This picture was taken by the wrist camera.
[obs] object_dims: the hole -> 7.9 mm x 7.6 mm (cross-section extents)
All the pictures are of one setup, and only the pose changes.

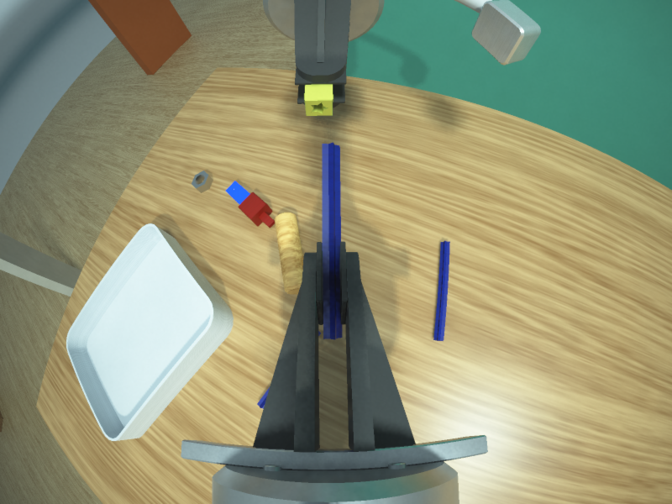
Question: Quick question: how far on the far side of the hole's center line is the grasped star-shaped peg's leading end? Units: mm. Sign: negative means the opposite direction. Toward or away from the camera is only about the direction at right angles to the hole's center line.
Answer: -0.5
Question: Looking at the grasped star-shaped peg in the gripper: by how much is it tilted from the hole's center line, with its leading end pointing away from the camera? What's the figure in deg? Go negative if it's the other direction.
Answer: -10
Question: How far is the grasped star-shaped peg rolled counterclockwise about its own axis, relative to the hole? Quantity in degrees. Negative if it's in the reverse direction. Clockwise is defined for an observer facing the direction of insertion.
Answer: 0
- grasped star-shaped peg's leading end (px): (330, 145)
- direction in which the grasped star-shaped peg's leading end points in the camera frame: [-0.01, -1.00, 0.04]

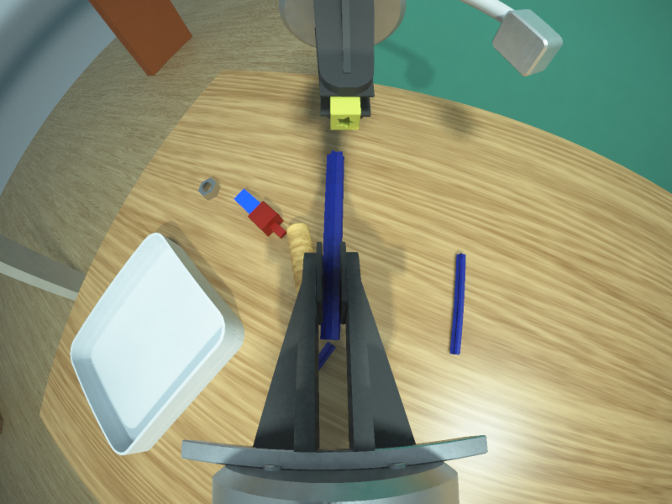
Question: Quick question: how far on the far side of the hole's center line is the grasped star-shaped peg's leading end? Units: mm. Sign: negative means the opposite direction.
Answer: 10.7
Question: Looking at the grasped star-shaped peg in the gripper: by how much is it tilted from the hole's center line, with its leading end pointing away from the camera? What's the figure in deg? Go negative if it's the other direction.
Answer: 0
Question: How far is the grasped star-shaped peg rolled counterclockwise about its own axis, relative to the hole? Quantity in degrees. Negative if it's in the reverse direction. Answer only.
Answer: -26
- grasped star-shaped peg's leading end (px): (336, 154)
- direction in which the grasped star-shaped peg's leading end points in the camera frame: [0.02, -0.98, 0.22]

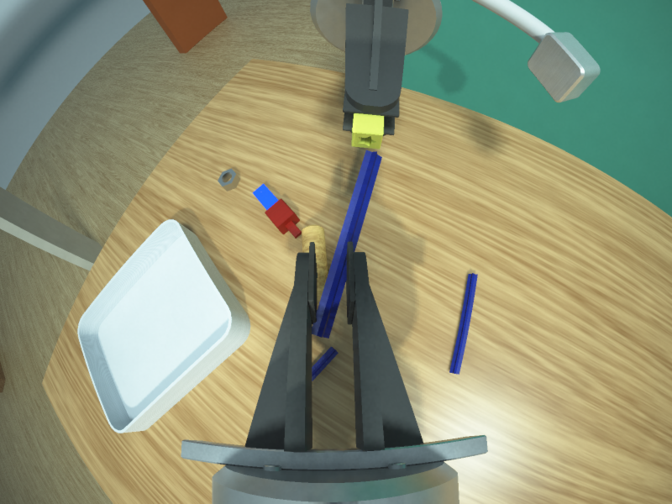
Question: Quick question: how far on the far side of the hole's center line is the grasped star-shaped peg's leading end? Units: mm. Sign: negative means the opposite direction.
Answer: 7.0
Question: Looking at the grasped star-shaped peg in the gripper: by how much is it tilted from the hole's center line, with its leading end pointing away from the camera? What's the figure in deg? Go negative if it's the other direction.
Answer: -2
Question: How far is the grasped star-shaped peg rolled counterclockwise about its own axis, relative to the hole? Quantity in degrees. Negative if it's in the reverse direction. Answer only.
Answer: -2
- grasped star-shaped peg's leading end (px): (373, 154)
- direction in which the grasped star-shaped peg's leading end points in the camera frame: [0.29, -0.95, 0.13]

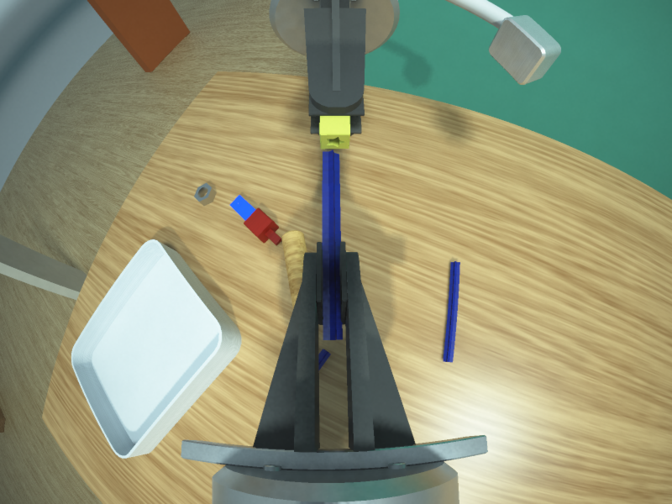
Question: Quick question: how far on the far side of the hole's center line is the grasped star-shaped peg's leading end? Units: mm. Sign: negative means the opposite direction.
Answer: 7.9
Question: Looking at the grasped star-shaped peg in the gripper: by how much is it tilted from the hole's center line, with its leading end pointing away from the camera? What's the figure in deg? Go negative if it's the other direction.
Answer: 1
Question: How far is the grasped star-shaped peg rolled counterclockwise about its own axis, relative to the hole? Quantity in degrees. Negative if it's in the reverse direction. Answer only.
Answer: 0
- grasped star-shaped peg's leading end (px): (330, 154)
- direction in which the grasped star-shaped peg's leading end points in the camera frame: [-0.02, -0.98, 0.21]

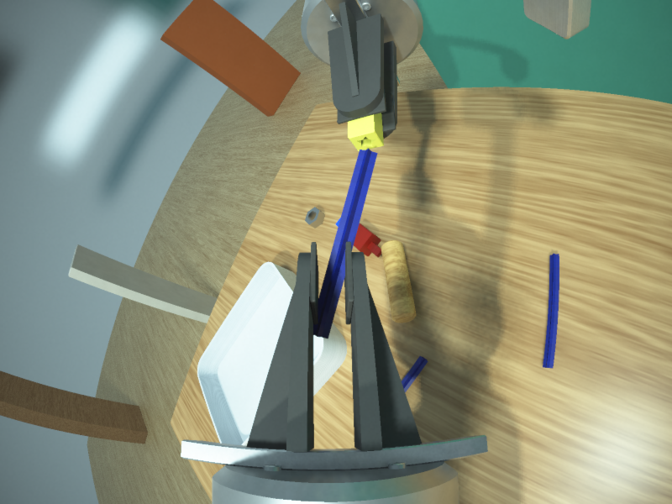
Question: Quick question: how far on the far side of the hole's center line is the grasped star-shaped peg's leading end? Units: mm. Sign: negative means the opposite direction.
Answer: -1.9
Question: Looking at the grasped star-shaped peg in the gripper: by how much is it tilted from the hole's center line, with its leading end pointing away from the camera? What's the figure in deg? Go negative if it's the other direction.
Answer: -8
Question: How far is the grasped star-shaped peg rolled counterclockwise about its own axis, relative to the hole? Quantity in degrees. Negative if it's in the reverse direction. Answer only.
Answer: -2
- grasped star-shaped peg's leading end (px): (368, 152)
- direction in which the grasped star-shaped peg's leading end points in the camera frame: [0.26, -0.96, 0.11]

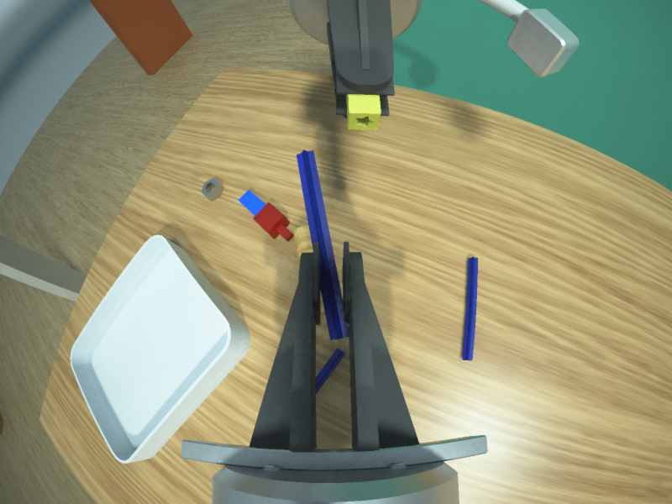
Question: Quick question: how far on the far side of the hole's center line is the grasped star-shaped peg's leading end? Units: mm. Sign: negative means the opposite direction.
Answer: 15.2
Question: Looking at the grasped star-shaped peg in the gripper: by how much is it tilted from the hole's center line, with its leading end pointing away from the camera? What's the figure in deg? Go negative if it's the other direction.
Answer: -3
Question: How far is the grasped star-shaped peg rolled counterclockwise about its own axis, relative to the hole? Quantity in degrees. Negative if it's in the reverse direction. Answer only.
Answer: 28
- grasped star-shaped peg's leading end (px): (305, 153)
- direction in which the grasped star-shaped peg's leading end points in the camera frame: [-0.19, -0.97, 0.16]

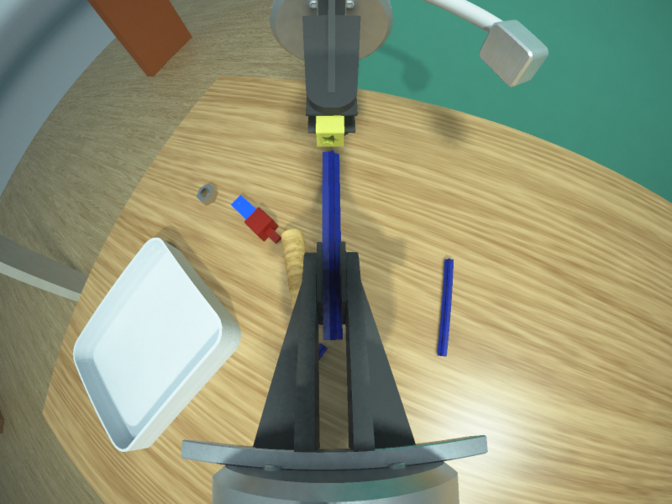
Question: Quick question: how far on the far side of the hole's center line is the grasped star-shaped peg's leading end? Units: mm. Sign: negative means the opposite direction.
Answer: 0.0
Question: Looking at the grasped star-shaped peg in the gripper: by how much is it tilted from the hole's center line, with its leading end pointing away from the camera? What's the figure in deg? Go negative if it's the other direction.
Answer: 0
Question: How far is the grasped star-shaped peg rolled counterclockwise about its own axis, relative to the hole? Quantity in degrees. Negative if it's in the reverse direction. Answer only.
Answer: 0
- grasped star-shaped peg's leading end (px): (330, 154)
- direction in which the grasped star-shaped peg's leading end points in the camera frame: [-0.02, -0.98, 0.21]
